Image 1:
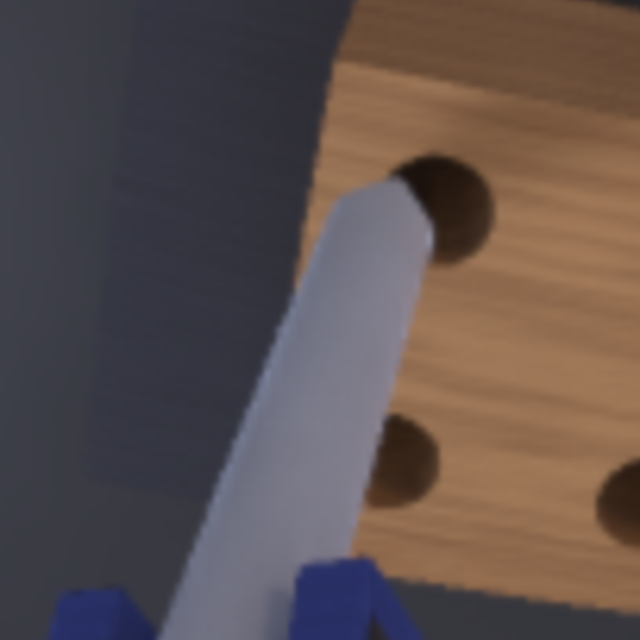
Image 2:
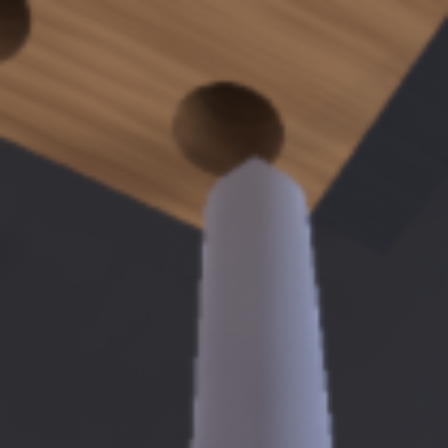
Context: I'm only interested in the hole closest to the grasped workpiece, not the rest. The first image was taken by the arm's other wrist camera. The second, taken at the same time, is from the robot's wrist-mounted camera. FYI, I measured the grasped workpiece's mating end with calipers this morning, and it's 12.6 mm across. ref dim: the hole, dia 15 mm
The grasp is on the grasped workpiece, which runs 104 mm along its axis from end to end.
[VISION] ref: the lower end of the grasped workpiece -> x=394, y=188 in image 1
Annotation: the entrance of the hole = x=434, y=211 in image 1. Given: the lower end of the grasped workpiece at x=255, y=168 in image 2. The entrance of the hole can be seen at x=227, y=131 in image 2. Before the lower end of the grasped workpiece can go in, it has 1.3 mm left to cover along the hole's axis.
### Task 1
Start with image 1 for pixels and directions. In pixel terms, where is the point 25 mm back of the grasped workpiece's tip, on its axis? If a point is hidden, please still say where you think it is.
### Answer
x=357, y=296
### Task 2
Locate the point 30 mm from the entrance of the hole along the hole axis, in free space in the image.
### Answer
x=428, y=312
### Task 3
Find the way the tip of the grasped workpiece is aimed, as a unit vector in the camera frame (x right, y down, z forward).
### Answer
[0.04, -0.41, 0.91]
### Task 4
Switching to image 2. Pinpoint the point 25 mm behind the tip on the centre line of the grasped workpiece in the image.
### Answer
x=257, y=273
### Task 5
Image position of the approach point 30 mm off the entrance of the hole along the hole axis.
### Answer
x=184, y=276
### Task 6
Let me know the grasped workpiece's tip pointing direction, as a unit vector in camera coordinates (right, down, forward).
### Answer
[-0.01, -0.60, 0.80]
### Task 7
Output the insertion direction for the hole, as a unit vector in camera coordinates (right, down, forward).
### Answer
[0.13, -0.68, 0.72]
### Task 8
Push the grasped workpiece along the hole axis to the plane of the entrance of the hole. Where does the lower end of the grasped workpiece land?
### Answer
x=256, y=163
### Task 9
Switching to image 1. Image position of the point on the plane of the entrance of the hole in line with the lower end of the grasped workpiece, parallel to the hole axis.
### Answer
x=395, y=185
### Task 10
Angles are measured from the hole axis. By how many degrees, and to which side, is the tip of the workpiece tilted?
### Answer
6° to the right
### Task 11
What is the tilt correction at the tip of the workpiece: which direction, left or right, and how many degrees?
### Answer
Left, 6°
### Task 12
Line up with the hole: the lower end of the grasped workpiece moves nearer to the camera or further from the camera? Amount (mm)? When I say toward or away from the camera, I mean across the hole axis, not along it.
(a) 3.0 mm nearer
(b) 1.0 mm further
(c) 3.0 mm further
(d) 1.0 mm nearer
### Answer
c
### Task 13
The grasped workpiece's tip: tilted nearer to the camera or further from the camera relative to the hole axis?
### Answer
nearer
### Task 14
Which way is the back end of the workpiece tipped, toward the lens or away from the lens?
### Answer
Away from the lens
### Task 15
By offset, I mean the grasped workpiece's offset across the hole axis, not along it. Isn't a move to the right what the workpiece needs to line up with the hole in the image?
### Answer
Yes
